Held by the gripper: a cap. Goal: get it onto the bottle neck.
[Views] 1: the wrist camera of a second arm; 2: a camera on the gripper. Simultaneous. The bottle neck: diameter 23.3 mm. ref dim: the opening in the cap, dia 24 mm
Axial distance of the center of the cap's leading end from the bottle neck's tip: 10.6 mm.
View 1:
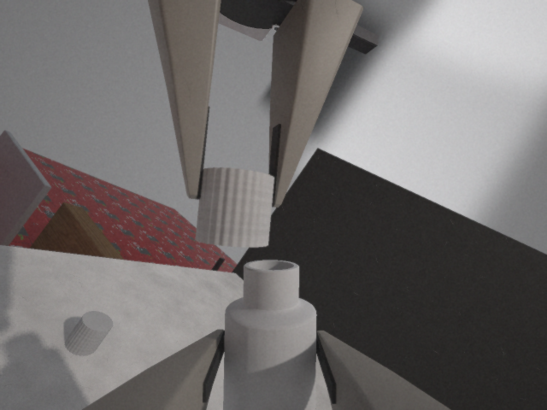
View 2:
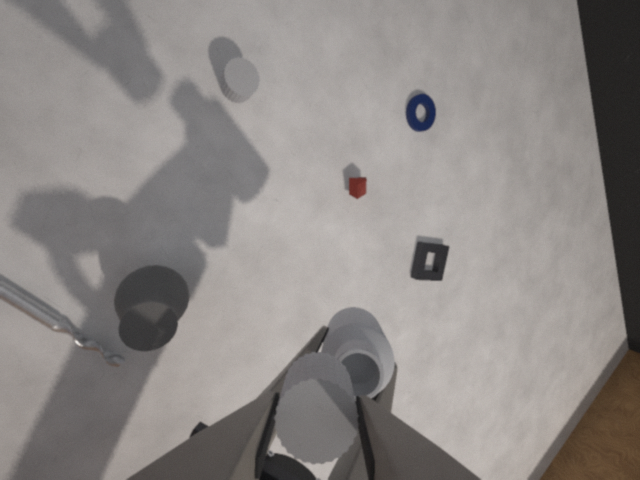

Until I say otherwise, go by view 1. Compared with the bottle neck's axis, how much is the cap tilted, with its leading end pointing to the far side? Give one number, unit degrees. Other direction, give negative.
0
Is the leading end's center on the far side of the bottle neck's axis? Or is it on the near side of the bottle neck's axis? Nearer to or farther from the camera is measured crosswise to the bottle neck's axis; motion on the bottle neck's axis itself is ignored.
Near side
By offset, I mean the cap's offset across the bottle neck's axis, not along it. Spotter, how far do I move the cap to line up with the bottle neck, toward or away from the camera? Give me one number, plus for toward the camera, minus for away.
-7 mm
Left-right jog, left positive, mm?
-16 mm
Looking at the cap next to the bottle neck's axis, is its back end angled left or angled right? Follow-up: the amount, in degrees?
Right, 4 deg
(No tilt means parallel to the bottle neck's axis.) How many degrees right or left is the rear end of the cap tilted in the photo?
4° right.
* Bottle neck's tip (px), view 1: (271, 265)
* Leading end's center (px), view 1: (232, 241)
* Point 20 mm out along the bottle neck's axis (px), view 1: (272, 217)
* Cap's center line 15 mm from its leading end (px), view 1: (236, 203)
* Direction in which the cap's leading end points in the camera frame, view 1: [-0.09, 1.00, -0.04]
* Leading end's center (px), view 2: (317, 385)
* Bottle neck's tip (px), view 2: (358, 374)
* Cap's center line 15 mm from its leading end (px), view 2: (317, 403)
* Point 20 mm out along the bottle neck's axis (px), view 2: (361, 394)
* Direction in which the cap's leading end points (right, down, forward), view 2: [0.01, 0.04, 1.00]
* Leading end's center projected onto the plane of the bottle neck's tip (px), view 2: (319, 375)
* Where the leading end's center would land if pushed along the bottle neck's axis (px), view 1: (232, 269)
